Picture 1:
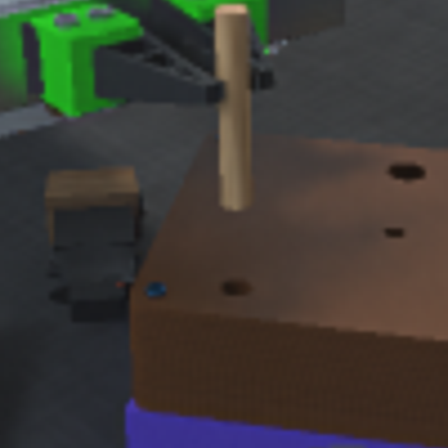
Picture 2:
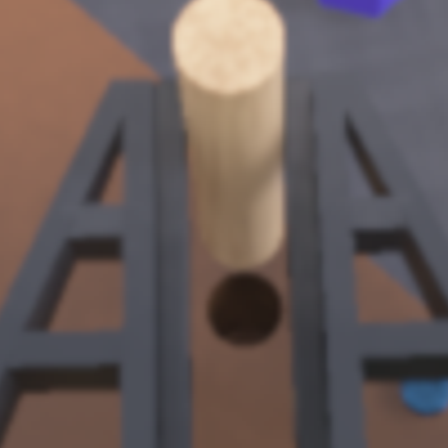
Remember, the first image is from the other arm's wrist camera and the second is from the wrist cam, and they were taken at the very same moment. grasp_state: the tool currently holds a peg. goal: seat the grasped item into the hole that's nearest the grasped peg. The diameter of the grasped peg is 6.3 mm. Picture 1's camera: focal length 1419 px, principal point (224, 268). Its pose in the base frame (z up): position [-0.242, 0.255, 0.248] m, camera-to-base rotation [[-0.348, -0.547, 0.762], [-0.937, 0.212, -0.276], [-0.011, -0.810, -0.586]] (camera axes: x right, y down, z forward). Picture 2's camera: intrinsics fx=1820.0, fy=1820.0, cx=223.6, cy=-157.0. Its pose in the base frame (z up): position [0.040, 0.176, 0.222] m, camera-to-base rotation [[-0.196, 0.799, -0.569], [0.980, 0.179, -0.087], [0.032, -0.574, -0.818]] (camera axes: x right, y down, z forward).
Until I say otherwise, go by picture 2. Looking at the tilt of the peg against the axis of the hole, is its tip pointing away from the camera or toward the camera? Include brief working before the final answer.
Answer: Tip at (241, 227)
30 mm back along its center line: (232, 99)
If it were straight, that would be at (234, 64)
The difference has a component of 34.3 px toward the camera
At about 14.57 px/mm, that's 34.3 / 14.57 = 2.4 mm
Its tail end leans asin(2.4 / 30) = 5° that way, so its tip points away from the camera
Answer: away

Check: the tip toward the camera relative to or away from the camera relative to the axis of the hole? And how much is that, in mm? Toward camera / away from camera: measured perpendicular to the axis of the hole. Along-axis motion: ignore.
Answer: 0.0 mm

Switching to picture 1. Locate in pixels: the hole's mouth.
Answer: (236, 288)

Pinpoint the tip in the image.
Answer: (237, 203)

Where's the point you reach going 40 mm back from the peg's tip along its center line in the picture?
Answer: (231, 11)

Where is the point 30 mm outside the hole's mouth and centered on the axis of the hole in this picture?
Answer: (237, 160)

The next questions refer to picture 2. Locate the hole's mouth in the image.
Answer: (244, 309)

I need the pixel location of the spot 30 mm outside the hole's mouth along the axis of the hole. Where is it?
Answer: (238, 182)

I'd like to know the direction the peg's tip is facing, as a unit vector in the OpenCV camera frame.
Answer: [0.03, 0.46, 0.89]

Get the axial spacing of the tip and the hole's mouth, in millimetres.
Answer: 20.4 mm

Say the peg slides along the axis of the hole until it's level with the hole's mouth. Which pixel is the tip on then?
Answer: (245, 308)

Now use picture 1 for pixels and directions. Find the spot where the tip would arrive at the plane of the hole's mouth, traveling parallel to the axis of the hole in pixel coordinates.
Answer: (236, 288)
